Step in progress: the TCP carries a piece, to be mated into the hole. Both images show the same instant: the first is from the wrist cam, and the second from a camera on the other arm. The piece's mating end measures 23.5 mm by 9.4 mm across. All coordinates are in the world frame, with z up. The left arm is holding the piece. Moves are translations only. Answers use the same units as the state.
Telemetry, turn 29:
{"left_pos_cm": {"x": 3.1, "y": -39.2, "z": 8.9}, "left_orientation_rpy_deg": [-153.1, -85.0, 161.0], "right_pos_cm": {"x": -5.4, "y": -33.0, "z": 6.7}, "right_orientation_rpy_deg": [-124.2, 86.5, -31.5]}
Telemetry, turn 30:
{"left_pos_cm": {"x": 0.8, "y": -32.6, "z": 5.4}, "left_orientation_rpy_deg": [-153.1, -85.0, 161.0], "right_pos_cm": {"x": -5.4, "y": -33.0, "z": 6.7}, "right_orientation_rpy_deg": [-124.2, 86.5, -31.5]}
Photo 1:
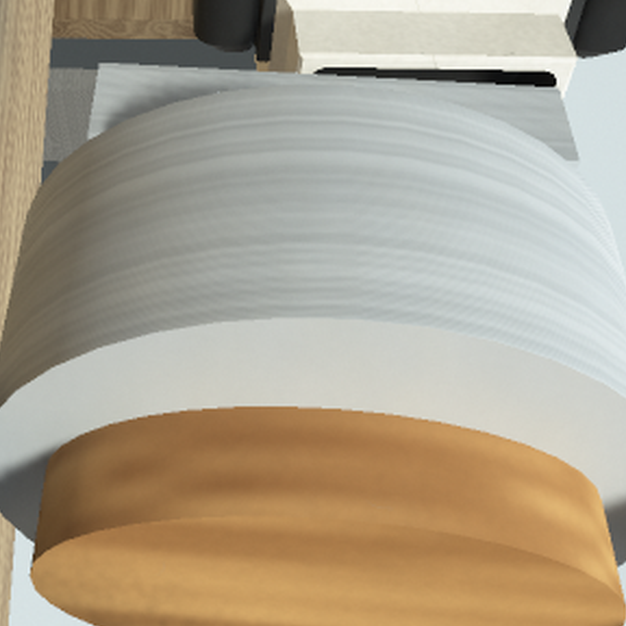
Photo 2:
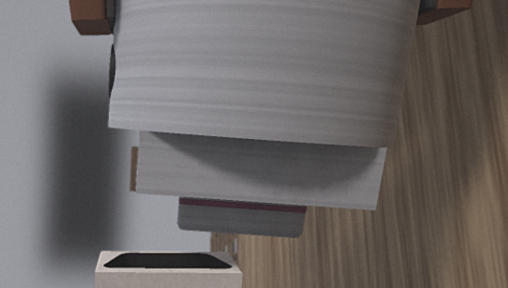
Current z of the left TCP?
5.4 cm
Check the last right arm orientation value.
[-124.2, 86.5, -31.5]
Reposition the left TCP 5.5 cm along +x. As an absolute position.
{"x": 6.3, "y": -32.6, "z": 5.4}
